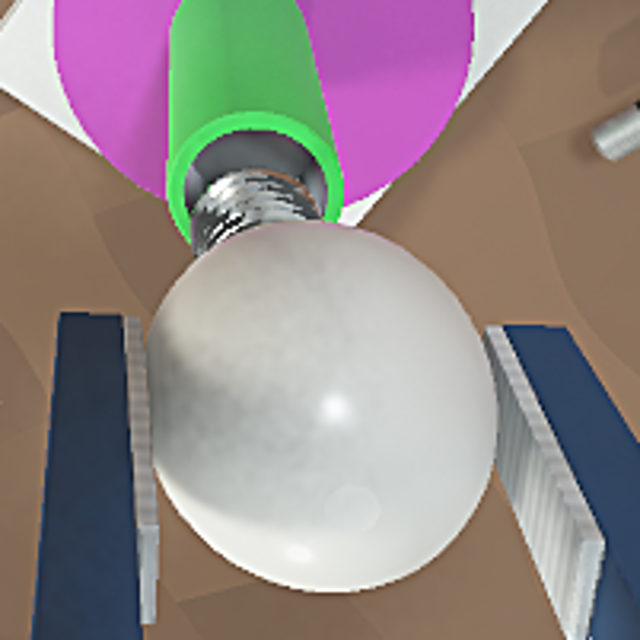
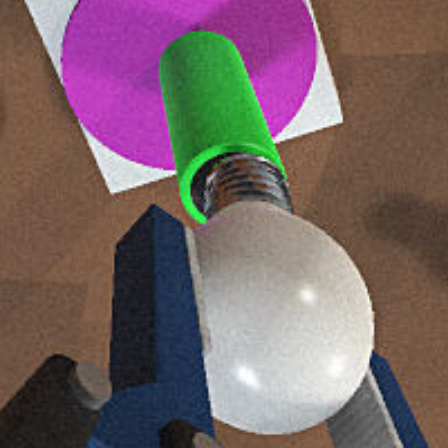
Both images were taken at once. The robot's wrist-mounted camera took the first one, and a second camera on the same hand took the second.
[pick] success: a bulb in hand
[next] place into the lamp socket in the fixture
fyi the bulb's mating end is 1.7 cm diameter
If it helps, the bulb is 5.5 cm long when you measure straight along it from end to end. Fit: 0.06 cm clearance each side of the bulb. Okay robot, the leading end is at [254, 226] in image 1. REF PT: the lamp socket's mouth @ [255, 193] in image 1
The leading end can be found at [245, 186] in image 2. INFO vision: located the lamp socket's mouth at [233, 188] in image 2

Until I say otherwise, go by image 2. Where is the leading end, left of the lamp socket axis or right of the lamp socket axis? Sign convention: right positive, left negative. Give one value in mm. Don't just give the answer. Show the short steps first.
Leading end at [245, 186], lamp socket at [233, 188]
Gap along the axis ≈ 2.9 mm
Pushed straight in, it lands at [243, 178]
Its miss has a component of 12.0 px right
Scale that way ≈ 4.85 px/mm
Offset = 12.0 / 4.85 = 2.5 mm
Final answer: 2.5
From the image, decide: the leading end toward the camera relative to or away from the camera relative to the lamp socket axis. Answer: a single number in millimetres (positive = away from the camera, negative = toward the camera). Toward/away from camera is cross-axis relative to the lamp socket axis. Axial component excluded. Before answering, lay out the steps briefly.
Image 2: leading end at [245, 186], lamp socket at [233, 188]
Image 1: leading end at [254, 226], lamp socket at [255, 193]
Let g be the gap along the axis, d the offset away from image 2's camera, and s the offset to the right in image 2
s ≈ 2.5 mm
In image 2 it looks 0.3 mm out along the axis: 0.6 g + 0.8 d - 0.01 s = 0.3
In image 1 it looks 4.0 mm out along the axis: 0.46 g - 0.63 d + 0.63 s = 4.0
Solving: g = 2.9 mm, d = -1.7 mm
Final answer: -1.7
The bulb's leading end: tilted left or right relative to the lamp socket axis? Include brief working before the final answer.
Leading end at [245, 186]
50 mm back along its center line: [268, 374]
If it were straight, that would be at [304, 381]
The difference has a component of 32.0 px left
At about 6.7 px/mm, that's 32.0 / 6.7 = 4.8 mm
Its tail end leans asin(4.8 / 50) = 6° that way, so its leading end points right
Final answer: right
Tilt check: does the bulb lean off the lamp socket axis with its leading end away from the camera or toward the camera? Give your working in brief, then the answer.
If it were straight, the bulb would be seen about 37° from end-on
It's seen about 34° from end-on
Its tail end leans 37 - 34 = 3° toward the camera, so its leading end points away from the camera
Final answer: away
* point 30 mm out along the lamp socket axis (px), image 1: [270, 325]
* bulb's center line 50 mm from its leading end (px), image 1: [340, 475]
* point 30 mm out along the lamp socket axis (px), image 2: [261, 288]
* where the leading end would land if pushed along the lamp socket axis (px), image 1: [253, 215]
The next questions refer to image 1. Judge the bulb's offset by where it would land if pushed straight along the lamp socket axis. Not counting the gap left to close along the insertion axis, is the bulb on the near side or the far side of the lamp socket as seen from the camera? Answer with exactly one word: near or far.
far
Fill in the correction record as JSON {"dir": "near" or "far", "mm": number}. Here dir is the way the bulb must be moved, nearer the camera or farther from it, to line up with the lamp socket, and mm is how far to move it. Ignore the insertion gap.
{"dir": "near", "mm": 3.0}
